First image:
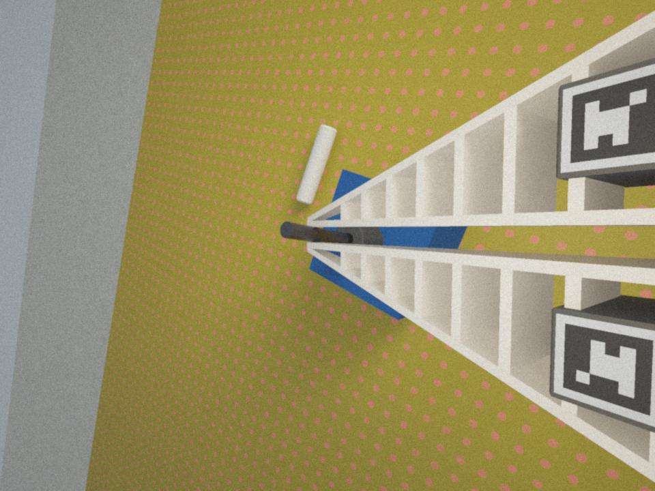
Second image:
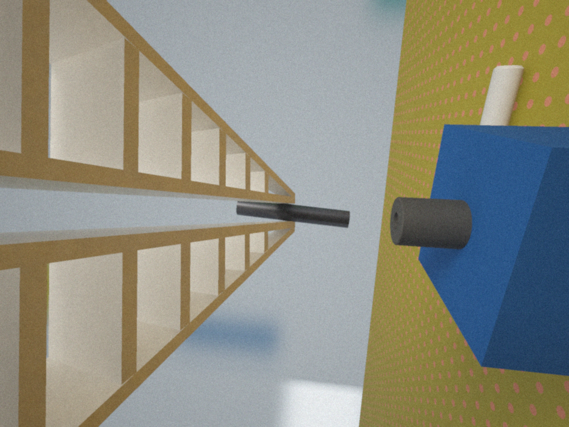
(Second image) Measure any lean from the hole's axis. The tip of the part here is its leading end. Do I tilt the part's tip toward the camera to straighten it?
Yes.
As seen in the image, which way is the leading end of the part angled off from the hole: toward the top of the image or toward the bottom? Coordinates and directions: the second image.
bottom
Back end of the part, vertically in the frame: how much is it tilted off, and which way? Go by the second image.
3.5°, up
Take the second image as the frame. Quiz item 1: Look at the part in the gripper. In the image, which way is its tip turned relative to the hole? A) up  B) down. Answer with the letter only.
B
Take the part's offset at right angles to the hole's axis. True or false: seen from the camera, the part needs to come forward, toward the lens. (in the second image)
False
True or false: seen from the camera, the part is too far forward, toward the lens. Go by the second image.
True
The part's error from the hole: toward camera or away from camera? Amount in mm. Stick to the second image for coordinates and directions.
Toward camera, 9 mm.
